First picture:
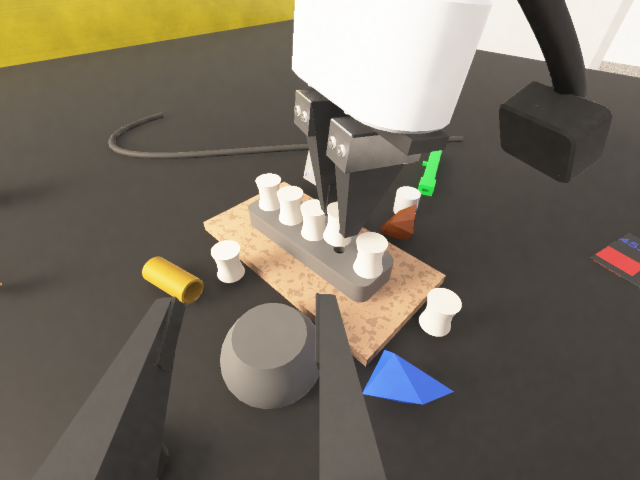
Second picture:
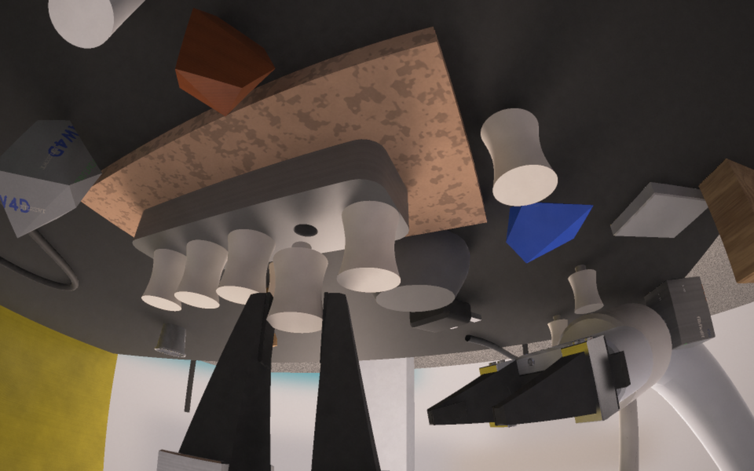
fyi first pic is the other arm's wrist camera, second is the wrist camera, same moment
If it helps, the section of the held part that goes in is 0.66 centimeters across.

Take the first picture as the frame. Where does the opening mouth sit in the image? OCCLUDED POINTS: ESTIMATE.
(339,249)

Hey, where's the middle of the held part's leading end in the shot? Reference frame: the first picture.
(336,243)

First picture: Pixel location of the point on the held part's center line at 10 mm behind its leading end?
(338,231)

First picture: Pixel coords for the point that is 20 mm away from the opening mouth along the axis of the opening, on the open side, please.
(341,224)

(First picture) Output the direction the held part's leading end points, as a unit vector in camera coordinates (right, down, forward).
[-0.09, 0.72, 0.68]

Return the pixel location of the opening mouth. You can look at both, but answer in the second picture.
(305,230)

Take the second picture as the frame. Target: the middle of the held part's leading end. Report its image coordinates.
(301,246)

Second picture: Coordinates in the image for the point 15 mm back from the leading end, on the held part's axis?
(298,288)

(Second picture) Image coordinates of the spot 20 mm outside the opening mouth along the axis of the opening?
(298,287)

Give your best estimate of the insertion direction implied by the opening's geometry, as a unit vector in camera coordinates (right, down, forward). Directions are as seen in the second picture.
[0.01, -0.86, 0.51]

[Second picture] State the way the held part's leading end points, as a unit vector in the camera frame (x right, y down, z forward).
[-0.04, -0.82, 0.56]

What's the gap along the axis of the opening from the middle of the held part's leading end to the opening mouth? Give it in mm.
4.9 mm

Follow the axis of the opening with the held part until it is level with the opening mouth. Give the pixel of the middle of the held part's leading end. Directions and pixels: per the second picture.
(303,233)

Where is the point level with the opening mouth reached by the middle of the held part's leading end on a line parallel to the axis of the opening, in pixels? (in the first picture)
(336,248)

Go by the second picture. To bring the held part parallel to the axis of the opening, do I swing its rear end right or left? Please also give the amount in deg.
2° left

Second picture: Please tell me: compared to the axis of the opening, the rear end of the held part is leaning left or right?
right
